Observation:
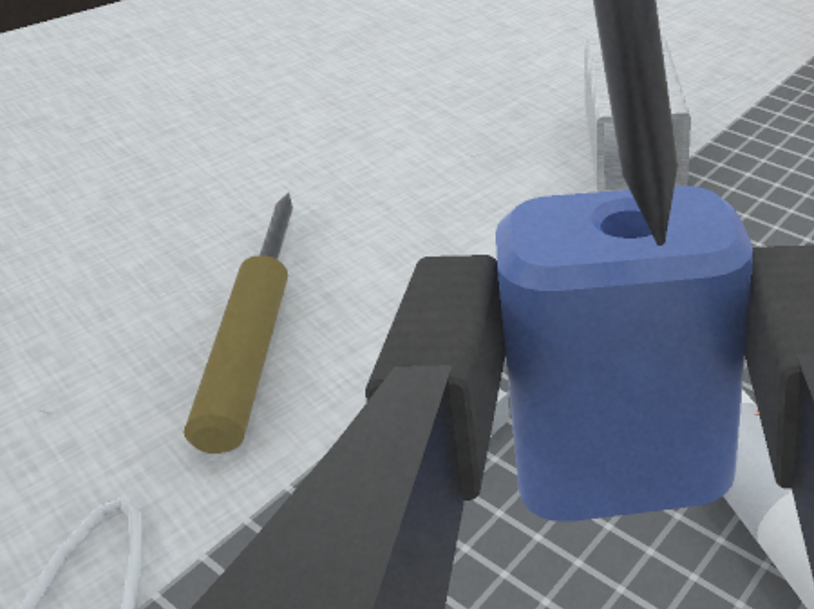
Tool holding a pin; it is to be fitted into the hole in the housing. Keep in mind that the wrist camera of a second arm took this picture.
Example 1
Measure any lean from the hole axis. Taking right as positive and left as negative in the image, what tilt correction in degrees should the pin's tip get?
-8°
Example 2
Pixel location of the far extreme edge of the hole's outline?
(630, 202)
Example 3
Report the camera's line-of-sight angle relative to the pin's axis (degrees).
62°
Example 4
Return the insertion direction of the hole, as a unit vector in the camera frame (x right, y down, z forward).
[0.00, 0.85, 0.53]
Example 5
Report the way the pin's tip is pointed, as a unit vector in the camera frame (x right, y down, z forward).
[0.14, 0.88, 0.46]
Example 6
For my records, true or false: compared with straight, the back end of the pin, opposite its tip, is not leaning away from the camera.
False
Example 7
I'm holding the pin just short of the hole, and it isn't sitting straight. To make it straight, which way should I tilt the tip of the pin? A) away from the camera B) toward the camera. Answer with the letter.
A
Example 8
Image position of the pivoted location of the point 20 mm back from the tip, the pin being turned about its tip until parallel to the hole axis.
(664, 40)
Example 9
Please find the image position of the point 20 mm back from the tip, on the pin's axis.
(630, 37)
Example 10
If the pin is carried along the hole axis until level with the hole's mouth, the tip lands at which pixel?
(659, 343)
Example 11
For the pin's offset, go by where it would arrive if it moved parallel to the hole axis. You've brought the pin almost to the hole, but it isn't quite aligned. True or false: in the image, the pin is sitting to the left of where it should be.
False
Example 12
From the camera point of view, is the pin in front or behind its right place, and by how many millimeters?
In front, 25 mm
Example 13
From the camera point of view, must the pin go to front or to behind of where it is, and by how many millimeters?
To behind, 25 mm
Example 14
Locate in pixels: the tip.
(660, 243)
